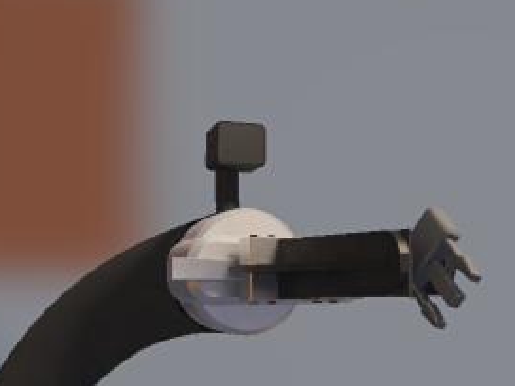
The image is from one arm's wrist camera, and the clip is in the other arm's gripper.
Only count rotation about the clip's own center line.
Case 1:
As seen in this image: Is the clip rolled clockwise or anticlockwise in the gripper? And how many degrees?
18 degrees clockwise
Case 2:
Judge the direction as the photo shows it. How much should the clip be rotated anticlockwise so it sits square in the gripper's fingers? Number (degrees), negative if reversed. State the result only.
+18
